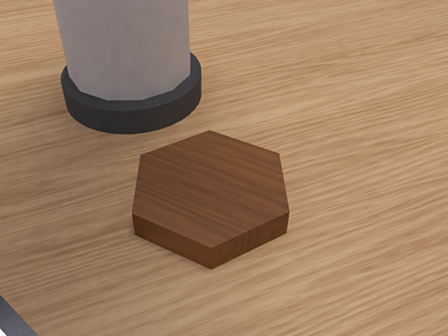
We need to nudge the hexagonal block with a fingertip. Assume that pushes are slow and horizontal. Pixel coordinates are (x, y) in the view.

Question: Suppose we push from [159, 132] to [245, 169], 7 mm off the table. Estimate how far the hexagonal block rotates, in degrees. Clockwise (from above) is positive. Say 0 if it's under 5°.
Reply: 35
